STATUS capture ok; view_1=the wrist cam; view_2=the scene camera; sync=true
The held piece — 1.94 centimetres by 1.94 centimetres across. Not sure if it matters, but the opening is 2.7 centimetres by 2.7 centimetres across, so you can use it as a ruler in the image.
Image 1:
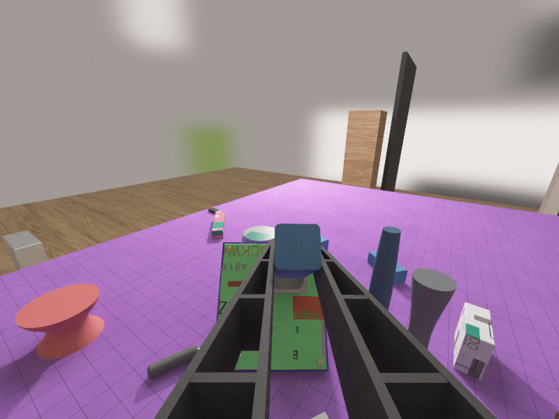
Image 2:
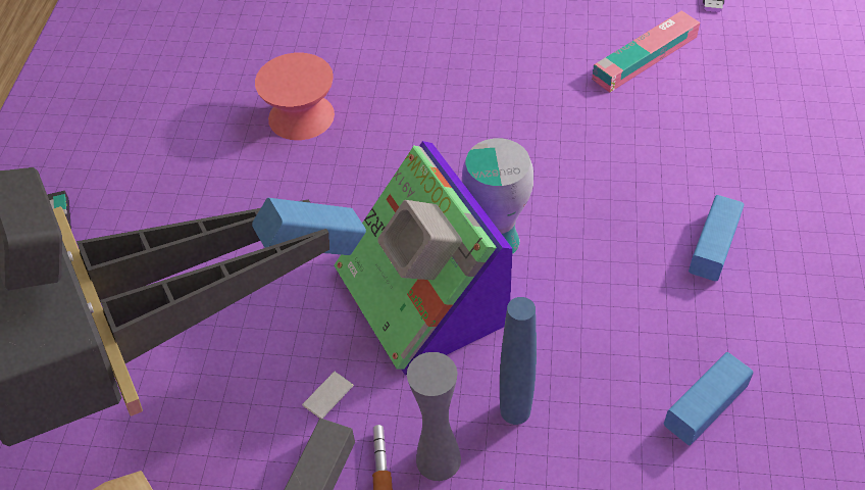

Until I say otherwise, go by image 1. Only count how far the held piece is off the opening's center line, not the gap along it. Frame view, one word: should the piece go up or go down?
down

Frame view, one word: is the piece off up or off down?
up
